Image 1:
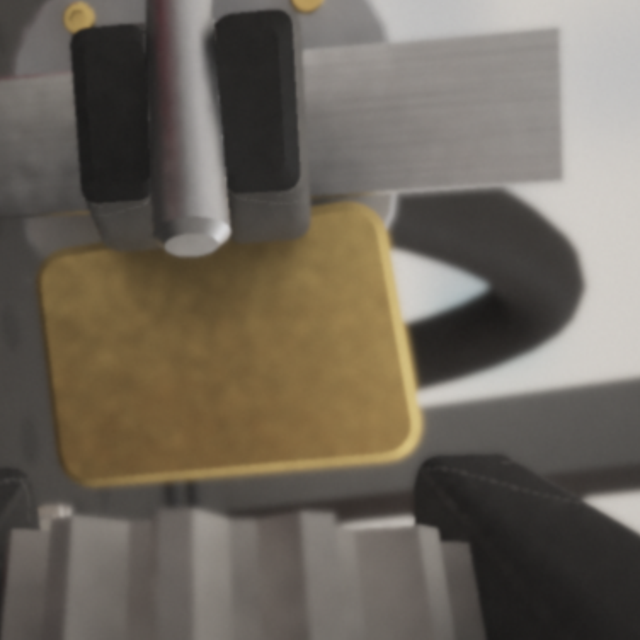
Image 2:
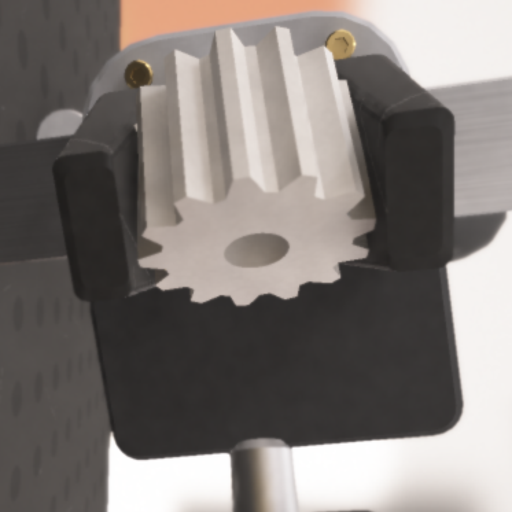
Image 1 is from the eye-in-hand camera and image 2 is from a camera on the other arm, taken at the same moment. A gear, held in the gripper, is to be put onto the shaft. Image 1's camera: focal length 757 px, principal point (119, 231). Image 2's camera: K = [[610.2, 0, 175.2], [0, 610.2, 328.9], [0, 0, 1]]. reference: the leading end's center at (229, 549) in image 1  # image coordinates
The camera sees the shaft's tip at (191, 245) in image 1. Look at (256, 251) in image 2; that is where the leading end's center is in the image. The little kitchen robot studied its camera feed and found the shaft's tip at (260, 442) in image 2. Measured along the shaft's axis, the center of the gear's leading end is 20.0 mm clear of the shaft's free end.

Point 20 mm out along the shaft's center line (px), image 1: (208, 552)
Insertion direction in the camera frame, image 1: [-0.01, -0.90, 0.44]
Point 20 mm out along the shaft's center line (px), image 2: (243, 238)
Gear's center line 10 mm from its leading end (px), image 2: (246, 173)
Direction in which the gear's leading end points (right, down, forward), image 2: [0.06, 0.91, -0.42]
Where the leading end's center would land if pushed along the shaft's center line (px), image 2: (274, 447)
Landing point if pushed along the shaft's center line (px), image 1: (207, 224)

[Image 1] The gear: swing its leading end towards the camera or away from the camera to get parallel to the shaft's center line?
Towards

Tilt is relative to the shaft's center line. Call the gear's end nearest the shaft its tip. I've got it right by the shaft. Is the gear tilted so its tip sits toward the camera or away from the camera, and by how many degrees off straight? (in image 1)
Tip away from the camera, 4°

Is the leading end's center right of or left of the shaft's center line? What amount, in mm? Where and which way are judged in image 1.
1.2 mm right

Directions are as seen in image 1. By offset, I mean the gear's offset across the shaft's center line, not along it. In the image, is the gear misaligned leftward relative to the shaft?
No

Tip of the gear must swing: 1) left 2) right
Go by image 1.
1

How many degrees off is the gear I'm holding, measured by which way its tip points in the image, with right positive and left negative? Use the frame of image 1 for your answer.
2°

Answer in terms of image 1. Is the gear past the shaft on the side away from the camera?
No

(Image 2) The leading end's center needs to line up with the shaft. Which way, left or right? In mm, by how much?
1.2 mm left

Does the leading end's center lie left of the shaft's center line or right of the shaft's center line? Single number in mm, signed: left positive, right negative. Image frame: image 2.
-1.2

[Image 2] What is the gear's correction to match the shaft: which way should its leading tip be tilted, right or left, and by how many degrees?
Left, 2 degrees

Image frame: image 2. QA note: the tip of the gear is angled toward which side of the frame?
Right
